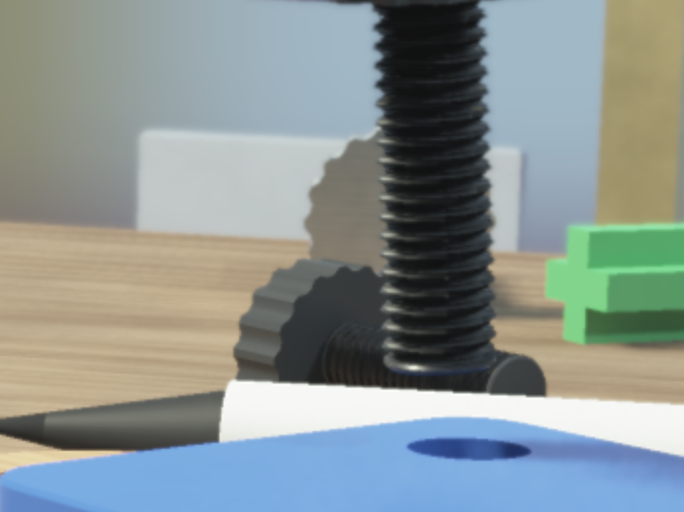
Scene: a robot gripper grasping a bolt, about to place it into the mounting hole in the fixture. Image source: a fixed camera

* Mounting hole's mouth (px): (468, 448)
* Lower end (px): (440, 363)
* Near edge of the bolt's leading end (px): (439, 376)
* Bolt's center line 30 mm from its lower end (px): (431, 73)
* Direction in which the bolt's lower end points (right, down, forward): [0.04, 0.97, 0.23]
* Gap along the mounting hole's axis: 9 mm
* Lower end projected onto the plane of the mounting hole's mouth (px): (437, 449)
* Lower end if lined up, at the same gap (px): (472, 363)
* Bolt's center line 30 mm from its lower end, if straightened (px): (451, 70)
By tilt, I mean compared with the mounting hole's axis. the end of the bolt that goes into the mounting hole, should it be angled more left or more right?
left
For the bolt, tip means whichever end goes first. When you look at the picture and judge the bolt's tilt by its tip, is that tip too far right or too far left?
The tip is too far right.
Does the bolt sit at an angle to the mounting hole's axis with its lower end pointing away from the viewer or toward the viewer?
Away
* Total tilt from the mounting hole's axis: 6°
